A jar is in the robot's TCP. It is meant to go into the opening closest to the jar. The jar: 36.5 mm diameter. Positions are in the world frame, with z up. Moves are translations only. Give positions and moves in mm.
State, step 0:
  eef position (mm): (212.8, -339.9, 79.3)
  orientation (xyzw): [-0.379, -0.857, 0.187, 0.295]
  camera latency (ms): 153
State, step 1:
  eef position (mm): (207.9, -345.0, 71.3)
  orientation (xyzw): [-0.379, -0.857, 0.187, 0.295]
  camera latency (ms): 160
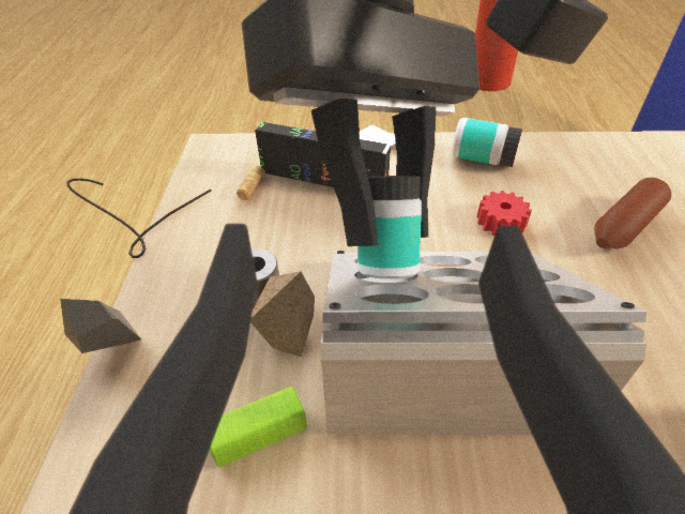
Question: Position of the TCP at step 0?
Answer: (212.8, -339.9, 79.3)
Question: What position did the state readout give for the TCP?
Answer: (207.9, -345.0, 71.3)
